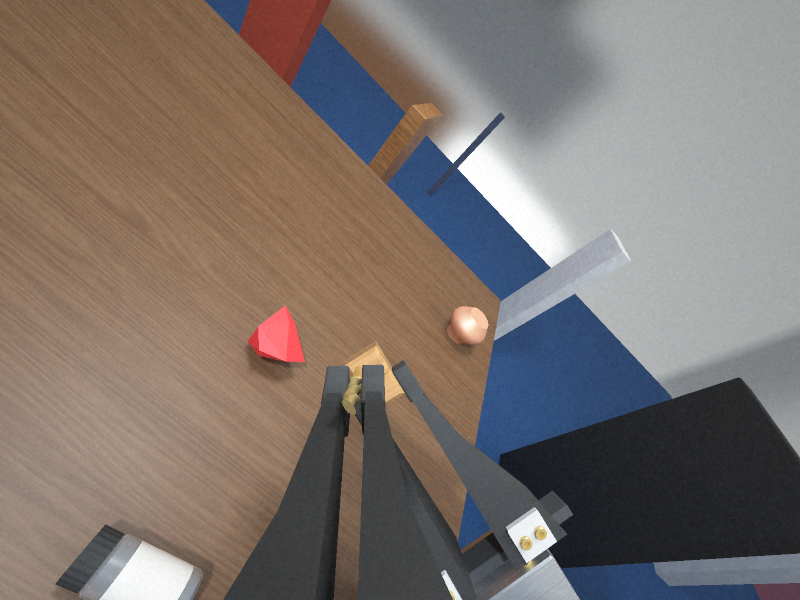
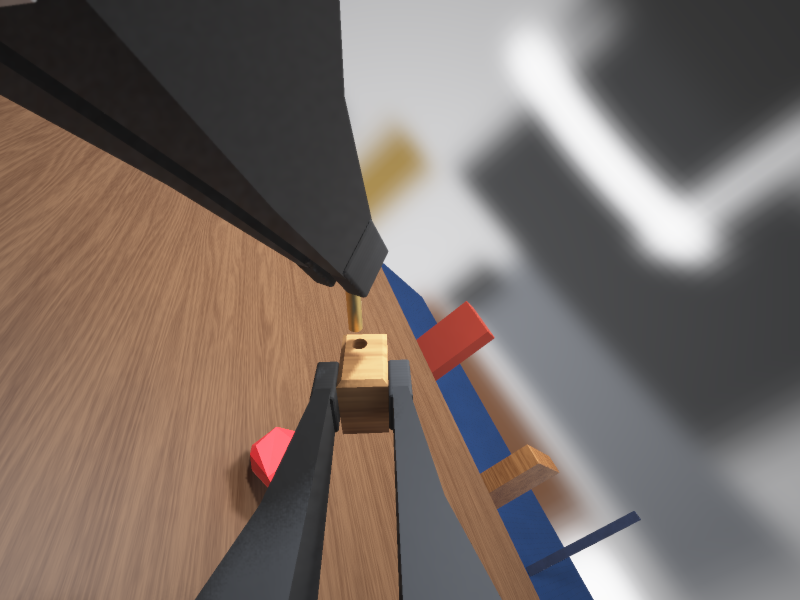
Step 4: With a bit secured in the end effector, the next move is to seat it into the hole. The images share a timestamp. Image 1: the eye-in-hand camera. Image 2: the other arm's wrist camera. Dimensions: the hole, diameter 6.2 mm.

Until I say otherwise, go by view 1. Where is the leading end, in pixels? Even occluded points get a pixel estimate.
(360, 371)
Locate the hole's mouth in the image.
(364, 371)
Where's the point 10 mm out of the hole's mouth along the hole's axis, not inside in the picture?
(364, 375)
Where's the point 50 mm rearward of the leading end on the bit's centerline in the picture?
(352, 396)
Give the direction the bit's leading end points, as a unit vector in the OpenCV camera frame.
[-0.07, 0.05, 1.00]
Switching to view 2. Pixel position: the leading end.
(355, 328)
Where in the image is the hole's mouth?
(359, 343)
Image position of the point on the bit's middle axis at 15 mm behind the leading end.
(353, 296)
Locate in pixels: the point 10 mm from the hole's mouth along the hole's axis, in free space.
(357, 324)
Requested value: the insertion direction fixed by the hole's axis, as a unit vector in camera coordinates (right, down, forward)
[-0.01, 0.82, 0.57]
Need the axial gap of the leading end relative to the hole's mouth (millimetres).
6 mm
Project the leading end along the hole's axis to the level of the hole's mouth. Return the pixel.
(356, 340)
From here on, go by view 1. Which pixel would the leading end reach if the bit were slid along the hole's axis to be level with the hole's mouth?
(360, 369)
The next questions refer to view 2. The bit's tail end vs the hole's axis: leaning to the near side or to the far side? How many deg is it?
Far side, 1 degree
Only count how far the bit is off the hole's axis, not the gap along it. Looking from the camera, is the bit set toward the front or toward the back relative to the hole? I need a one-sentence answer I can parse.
It is set toward the back.
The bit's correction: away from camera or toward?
Toward the camera.
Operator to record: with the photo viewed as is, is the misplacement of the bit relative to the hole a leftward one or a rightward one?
Leftward
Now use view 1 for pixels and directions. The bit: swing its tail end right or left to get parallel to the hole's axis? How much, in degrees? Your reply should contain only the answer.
0 degrees
